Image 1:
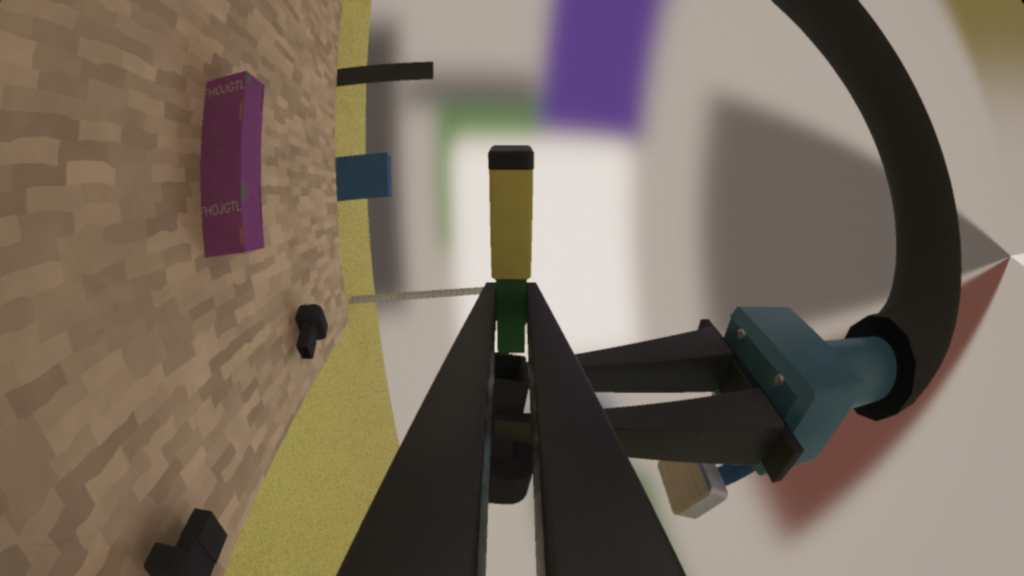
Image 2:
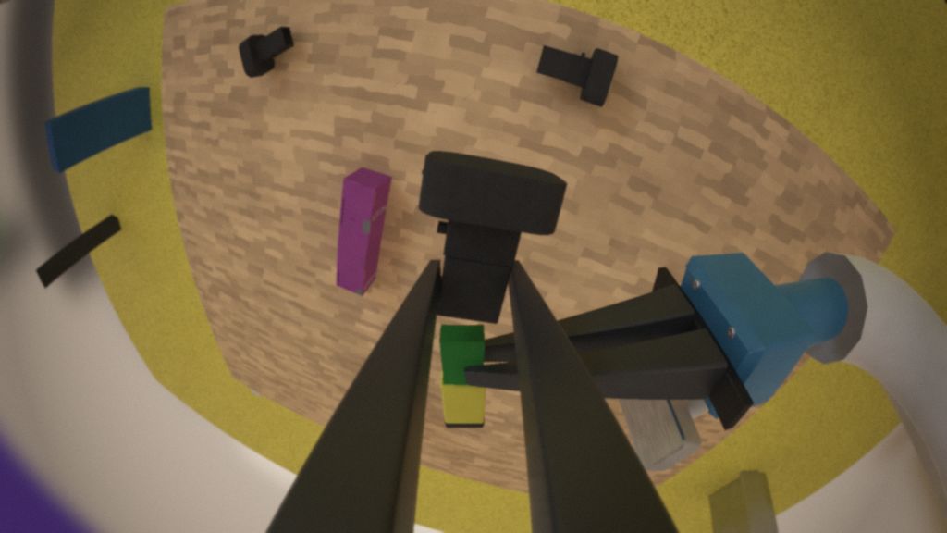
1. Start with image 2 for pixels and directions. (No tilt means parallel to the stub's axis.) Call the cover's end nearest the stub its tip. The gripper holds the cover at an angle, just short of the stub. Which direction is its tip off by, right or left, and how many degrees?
Left, 10.2 degrees
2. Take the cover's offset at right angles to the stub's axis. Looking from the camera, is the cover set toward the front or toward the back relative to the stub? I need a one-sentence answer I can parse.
It is set toward the back.
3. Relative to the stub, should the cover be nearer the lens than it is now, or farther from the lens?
Nearer
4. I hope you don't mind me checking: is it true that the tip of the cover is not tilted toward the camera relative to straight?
No
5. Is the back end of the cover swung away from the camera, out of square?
Yes
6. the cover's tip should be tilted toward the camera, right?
no
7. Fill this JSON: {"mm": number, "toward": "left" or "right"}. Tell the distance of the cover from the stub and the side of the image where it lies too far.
{"mm": 2.2, "toward": "right"}
